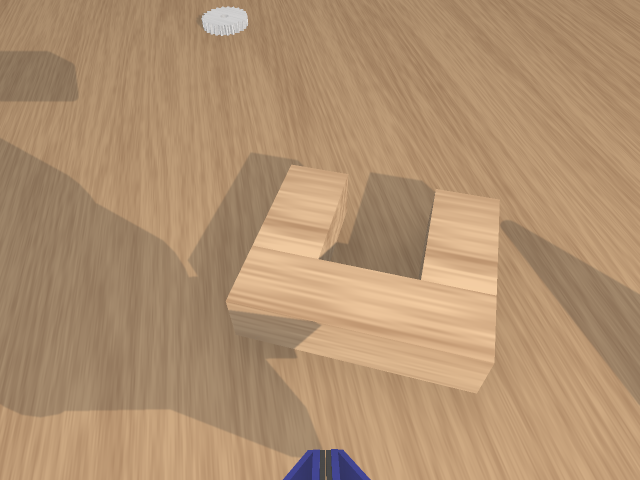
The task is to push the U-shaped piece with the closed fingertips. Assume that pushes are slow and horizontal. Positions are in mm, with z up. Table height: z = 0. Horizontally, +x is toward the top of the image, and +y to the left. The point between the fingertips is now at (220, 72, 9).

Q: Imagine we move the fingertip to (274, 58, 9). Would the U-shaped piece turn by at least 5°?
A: No
